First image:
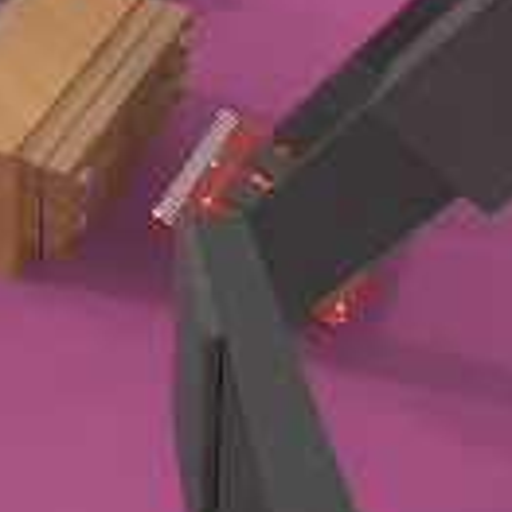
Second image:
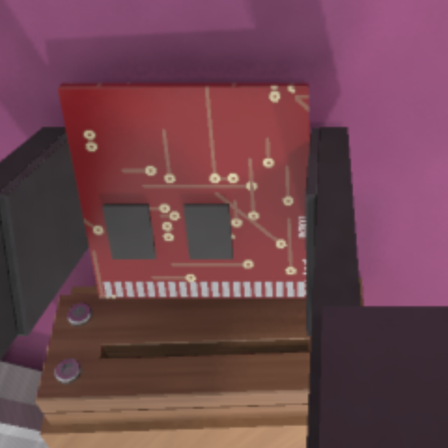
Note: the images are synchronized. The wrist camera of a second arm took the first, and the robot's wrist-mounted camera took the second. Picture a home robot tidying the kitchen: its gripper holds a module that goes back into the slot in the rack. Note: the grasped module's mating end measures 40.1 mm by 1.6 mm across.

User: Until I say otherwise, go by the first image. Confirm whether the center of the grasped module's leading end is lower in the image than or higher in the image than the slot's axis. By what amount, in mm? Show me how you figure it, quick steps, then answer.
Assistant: Leading end at [187, 160], slot at [132, 123]
Gap along the axis ≈ 13.6 mm
Pushed straight in, it lands at [128, 140]
Its miss has a component of 18.0 px down in the image
Scale that way ≈ 4.72 px/mm
Offset = 18.0 / 4.72 = 3.8 mm
So: lower, 3.8 mm

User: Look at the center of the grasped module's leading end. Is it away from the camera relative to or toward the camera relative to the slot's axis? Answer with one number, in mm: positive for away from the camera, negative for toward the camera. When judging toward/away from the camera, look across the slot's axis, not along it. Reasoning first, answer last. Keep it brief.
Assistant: The first image: leading end at [187, 160], slot at [132, 123]
The second image: leading end at [206, 295], slot at [205, 348]
Let g be the gap along the axis, d the offset away from the first image's camera, and s the offset downward in the first image
s ≈ 3.8 mm
In the first image it looks 13.4 mm out along the axis: 0.96 g + 0.29 d = 13.4
In the second image it looks 9.3 mm out along the axis: 0.48 g + 0.75 d + 0.46 s = 9.3
Solving: g = 13.5 mm, d = 1.4 mm
So: 1.4

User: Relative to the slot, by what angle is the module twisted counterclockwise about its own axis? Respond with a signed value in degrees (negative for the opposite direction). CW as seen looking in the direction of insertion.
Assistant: -2

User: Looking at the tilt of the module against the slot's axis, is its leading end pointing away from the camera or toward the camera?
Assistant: toward

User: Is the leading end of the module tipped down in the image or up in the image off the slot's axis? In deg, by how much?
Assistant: up, 14°

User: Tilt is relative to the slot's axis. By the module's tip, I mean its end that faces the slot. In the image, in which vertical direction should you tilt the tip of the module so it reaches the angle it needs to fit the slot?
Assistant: Down

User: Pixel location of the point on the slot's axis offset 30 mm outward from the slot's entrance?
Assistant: [266, 165]

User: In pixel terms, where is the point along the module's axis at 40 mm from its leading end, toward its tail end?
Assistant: [351, 261]

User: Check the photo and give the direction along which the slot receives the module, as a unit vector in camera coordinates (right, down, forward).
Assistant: [-0.90, -0.32, 0.29]

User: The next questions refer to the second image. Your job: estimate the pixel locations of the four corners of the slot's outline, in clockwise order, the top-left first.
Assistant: [102, 345], [309, 338], [309, 351], [100, 358]

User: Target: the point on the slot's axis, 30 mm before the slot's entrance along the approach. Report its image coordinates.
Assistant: [183, 264]

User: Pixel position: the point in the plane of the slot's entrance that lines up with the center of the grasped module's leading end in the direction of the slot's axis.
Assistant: [214, 331]
